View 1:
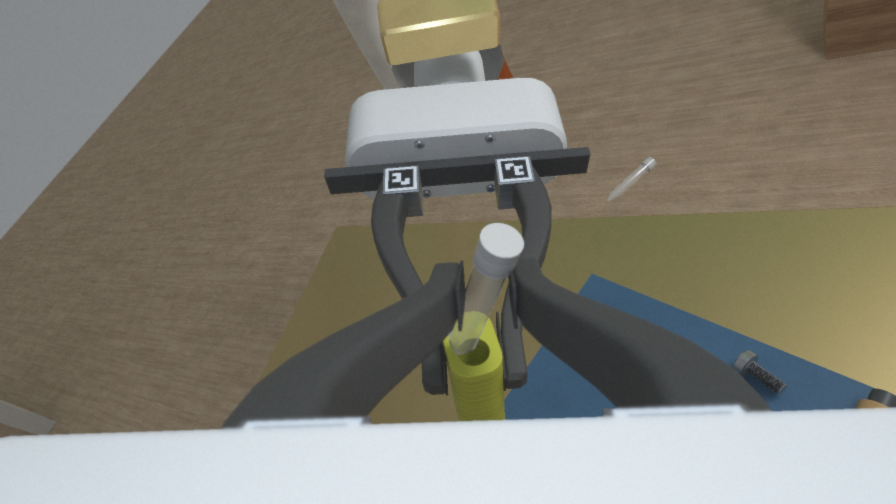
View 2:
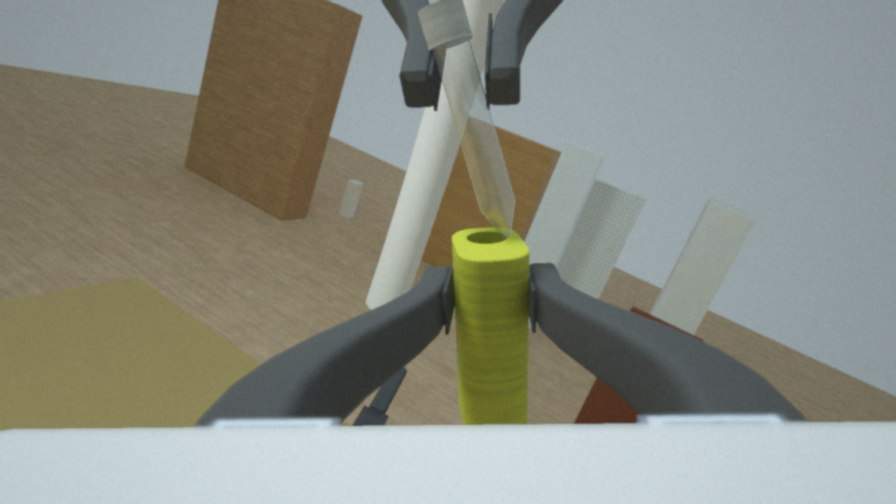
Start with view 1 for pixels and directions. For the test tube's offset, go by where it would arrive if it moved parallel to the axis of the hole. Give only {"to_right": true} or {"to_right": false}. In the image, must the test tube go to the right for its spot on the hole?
{"to_right": true}
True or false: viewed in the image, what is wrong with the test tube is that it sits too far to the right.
False
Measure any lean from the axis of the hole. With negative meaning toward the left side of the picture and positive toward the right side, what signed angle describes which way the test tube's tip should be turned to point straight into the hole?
+15.0°
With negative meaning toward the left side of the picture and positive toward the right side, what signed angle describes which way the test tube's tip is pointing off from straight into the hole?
-15.0°
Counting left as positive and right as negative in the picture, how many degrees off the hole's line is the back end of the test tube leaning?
-15.0°
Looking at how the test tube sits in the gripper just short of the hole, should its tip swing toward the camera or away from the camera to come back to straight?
Its tip should swing 6.1° toward the camera.
